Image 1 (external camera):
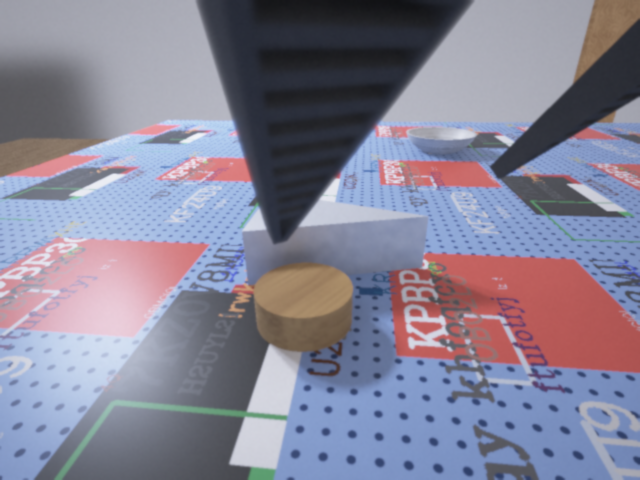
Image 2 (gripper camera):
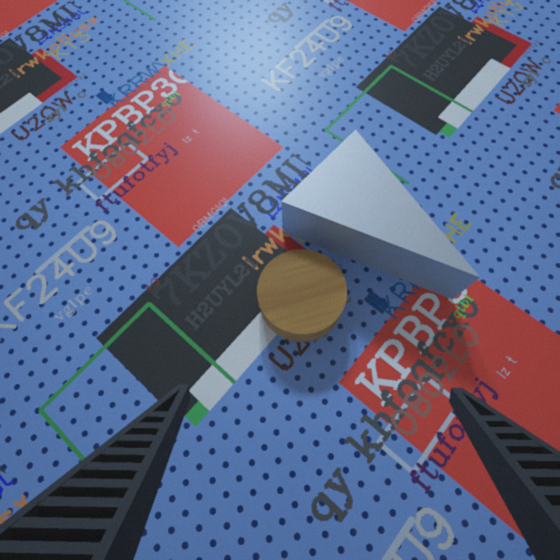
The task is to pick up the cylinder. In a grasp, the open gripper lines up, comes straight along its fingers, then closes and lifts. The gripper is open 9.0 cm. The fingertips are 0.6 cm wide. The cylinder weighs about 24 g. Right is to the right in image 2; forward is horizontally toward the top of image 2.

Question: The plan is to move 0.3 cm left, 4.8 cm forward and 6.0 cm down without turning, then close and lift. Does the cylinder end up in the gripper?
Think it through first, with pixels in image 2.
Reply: Open fingertips: [218, 310] and [387, 311]
Their height above the table: 2.6 cm
Way in: clear.
Between the pads: nothing. They close 0.6 cm short of it.
Answer: No.
